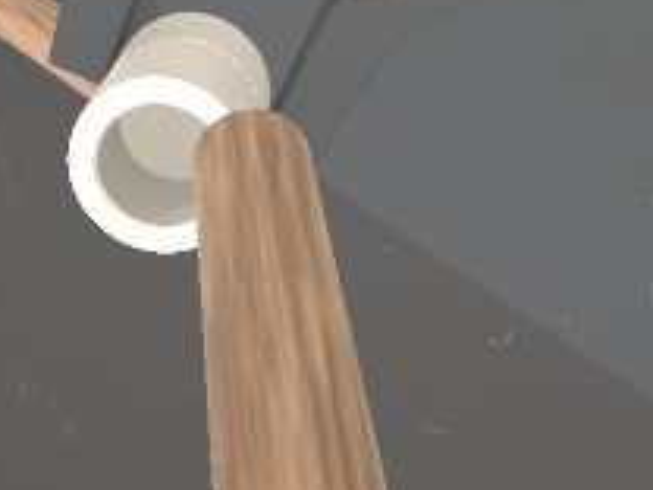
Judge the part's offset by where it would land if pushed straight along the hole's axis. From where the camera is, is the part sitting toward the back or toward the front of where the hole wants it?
front
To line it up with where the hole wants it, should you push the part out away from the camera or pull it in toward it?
Push out
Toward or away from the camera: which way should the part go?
Away from the camera
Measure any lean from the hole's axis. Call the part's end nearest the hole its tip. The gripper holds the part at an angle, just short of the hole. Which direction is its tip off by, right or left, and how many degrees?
Left, 11 degrees
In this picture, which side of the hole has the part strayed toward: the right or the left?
It has strayed toward the right.
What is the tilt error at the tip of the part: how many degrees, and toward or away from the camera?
6° toward the camera
